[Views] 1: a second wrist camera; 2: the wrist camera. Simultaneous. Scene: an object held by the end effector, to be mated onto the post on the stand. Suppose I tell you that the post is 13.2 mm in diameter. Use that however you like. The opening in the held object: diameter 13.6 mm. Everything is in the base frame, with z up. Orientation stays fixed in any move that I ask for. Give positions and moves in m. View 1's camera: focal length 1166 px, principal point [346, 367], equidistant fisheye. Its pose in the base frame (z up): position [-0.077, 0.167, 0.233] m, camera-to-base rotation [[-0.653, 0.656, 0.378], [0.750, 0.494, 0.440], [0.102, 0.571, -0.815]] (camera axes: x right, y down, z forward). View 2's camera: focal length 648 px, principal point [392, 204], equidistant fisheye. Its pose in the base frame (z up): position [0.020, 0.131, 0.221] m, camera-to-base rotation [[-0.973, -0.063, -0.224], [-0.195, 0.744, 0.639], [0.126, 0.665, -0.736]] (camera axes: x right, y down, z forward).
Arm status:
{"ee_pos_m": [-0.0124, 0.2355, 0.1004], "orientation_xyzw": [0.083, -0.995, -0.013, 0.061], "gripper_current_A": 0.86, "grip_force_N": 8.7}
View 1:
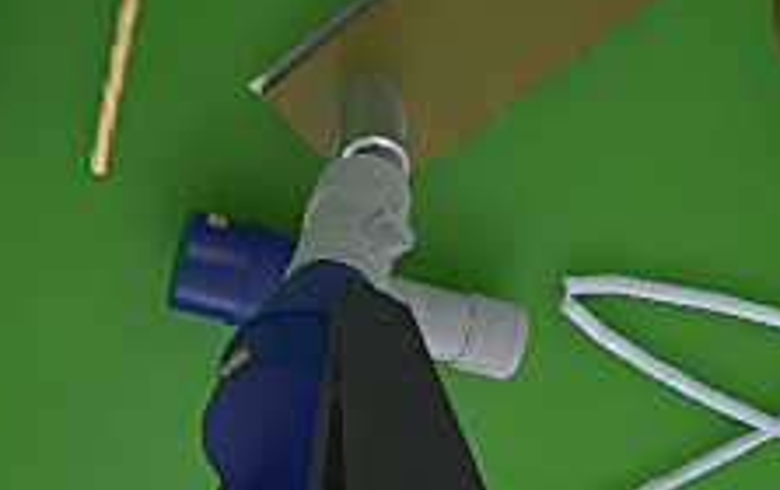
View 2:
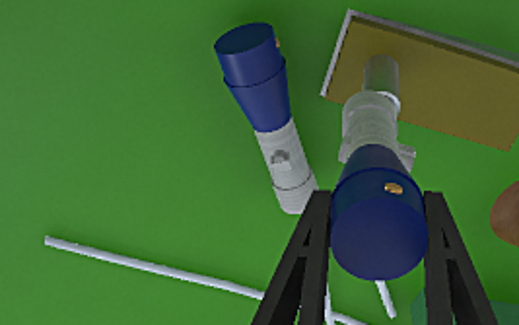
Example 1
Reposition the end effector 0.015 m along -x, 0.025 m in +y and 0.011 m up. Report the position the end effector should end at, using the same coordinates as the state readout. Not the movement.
[-0.0274, 0.2605, 0.1114]
